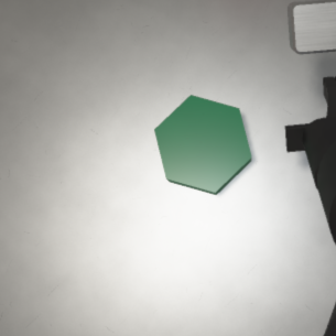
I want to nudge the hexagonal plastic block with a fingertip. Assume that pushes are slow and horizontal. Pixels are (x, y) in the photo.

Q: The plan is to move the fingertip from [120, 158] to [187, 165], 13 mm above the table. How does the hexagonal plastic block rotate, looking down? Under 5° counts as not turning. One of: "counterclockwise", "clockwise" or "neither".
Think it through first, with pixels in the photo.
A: In the photo, it goes mostly right.
The center of mass is at [203, 145].
The push's line passes below the center of mass.
Pushing right, below the center of mass, turns it counterclockwise.
Answer: counterclockwise
